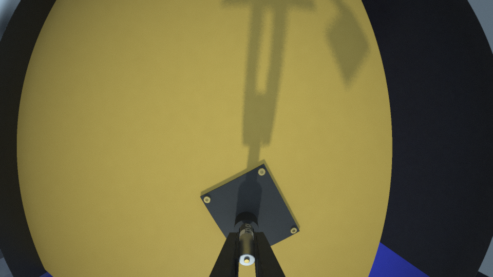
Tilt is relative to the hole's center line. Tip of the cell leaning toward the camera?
Yes

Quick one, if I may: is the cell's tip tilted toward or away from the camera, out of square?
Toward

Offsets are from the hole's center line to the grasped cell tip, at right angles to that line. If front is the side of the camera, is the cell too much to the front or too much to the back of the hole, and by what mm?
Too much to the front, 4.9 mm.
